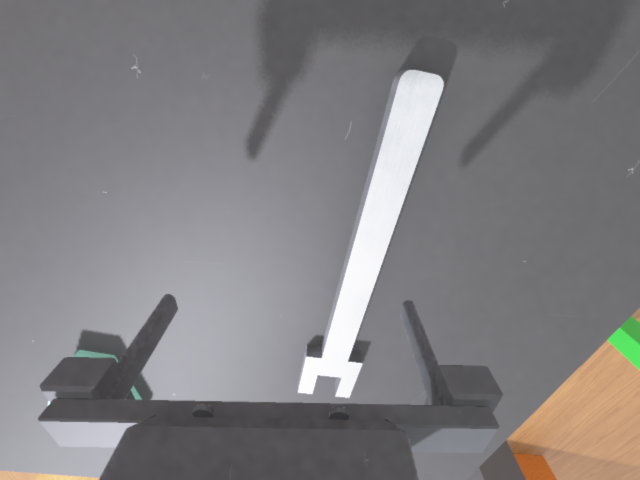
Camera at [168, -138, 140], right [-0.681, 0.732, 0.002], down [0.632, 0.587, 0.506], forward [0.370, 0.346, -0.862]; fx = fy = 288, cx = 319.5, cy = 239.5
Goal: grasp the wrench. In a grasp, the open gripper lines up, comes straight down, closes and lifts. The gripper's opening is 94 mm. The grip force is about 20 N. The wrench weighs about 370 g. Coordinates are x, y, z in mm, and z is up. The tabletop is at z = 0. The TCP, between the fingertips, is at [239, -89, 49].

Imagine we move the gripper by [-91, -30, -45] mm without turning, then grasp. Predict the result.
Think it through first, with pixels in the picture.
Open fingertips: [270, 60] and [503, 69]
Their height above the table: 5 mm
Way in: clear.
The fingers overlap it by 6 mm from their tips.
They only catch its edge, so the first finger pushes it aside.
Answer: A finger catches its edge, and pushes it aside.

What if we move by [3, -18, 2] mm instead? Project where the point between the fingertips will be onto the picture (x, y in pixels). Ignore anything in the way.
[250, 291]

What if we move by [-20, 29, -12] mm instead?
[367, 296]

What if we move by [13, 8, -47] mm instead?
[292, 268]
